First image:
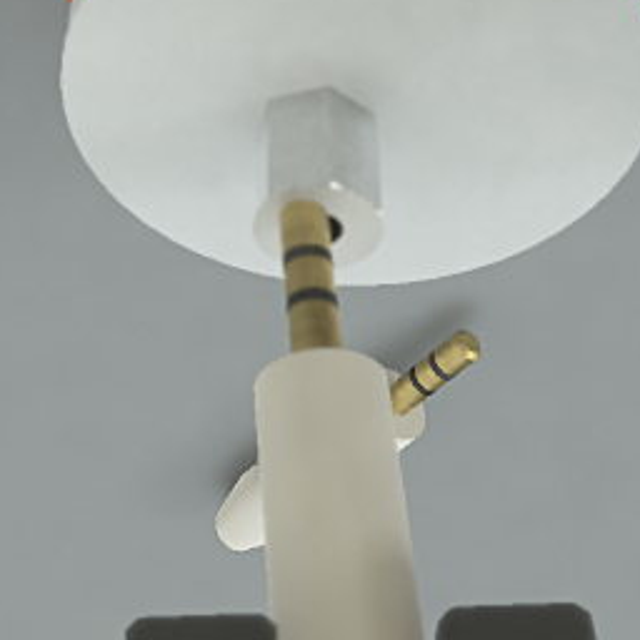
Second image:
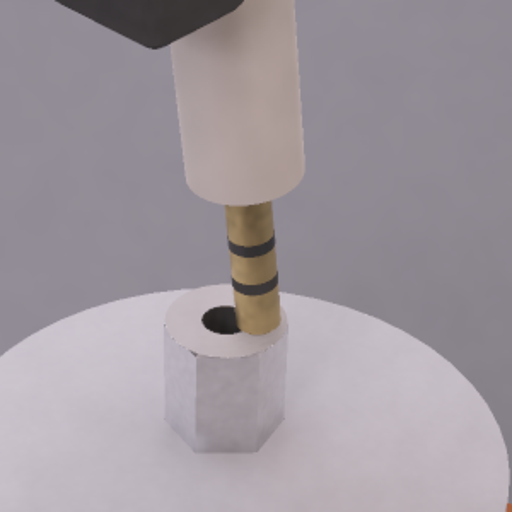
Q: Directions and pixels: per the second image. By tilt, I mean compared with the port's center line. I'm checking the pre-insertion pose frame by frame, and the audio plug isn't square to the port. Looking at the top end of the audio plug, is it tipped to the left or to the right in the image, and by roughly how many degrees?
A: To the left, about 6°
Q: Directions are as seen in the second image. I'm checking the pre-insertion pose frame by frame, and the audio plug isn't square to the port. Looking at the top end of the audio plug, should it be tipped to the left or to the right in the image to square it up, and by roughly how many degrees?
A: To the right, about 6°
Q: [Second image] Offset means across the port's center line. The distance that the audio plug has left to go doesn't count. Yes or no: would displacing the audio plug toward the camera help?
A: No
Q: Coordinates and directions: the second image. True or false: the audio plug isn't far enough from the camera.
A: True
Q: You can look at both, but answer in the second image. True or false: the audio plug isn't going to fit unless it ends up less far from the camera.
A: False
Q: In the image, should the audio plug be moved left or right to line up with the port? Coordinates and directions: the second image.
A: Left
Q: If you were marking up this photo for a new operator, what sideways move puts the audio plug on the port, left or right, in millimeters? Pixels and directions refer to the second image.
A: Left, 2.6 mm
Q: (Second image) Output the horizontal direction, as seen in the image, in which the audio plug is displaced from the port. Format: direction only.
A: right
